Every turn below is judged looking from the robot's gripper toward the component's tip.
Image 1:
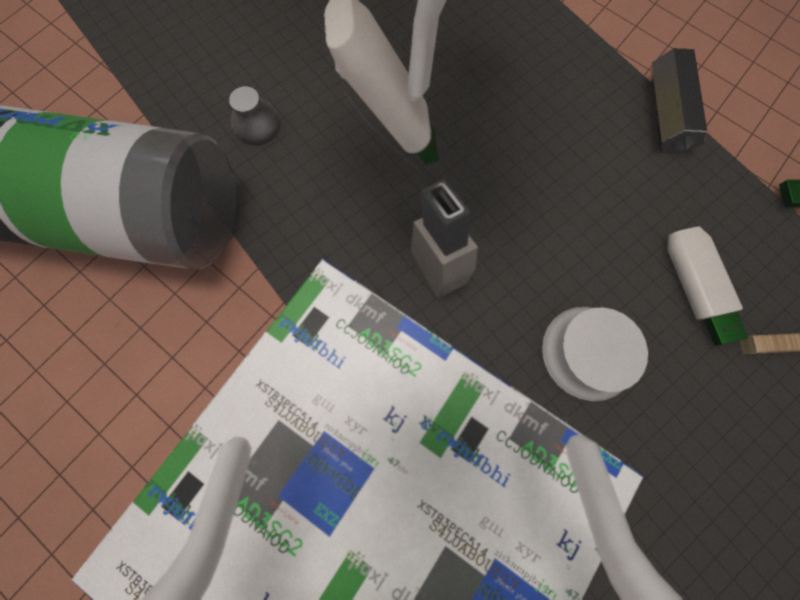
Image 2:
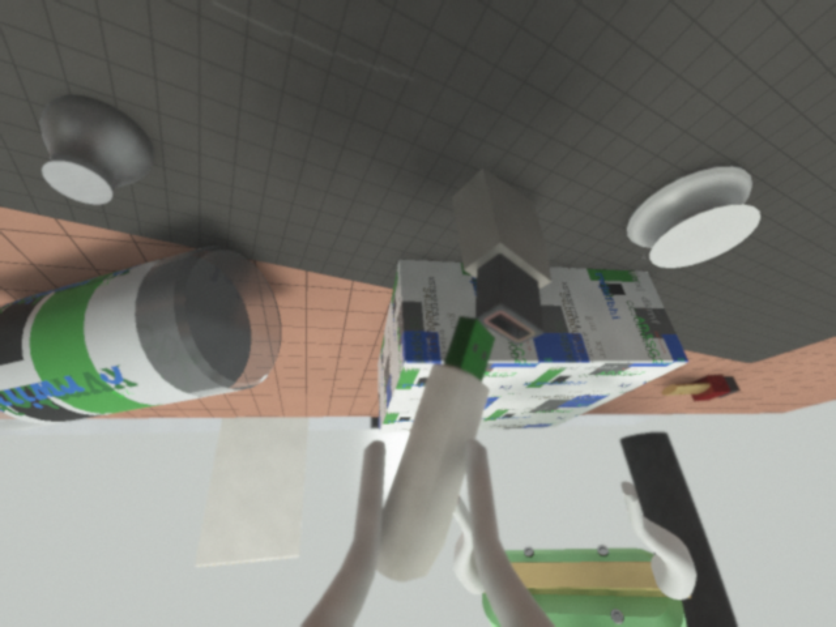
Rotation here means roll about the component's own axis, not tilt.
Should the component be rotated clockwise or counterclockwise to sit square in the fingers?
Clockwise
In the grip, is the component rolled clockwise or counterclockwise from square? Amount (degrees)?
31° counterclockwise
